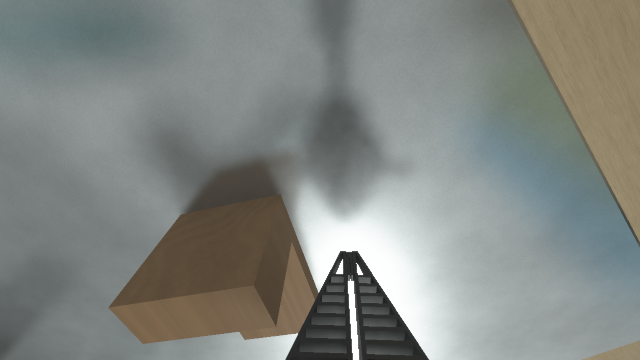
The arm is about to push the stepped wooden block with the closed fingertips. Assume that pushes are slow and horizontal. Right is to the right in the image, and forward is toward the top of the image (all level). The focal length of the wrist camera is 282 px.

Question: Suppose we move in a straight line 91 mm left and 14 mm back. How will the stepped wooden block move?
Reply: It slides along with almost no turn.
